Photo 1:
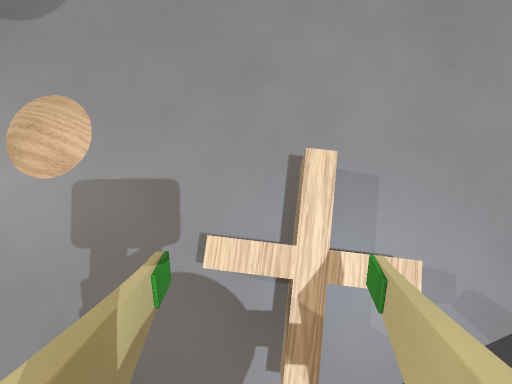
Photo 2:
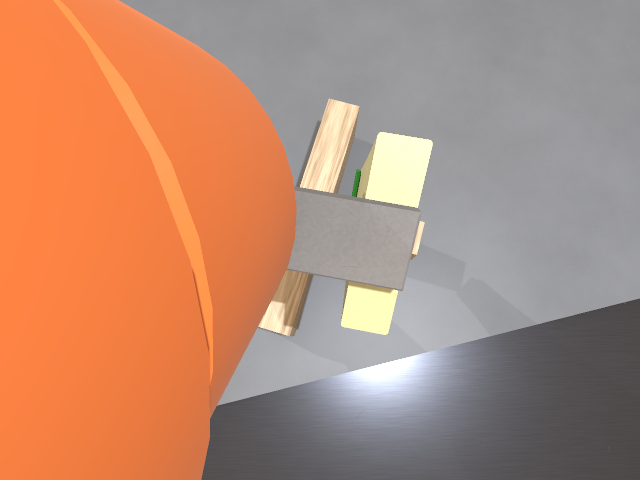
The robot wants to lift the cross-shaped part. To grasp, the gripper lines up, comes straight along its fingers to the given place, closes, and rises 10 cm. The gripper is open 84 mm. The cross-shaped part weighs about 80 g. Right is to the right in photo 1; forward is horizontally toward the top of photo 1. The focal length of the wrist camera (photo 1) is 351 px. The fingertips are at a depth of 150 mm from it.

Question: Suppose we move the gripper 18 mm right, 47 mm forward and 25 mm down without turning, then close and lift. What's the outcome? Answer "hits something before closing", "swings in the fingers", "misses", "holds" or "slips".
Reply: misses
